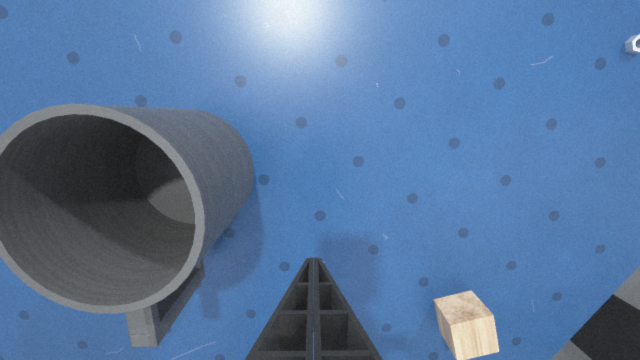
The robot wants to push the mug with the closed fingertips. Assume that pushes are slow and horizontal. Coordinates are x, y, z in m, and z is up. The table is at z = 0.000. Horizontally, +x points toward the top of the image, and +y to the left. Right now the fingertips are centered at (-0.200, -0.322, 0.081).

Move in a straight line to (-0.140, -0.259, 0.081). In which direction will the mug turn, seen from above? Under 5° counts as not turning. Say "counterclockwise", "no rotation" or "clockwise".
counterclockwise
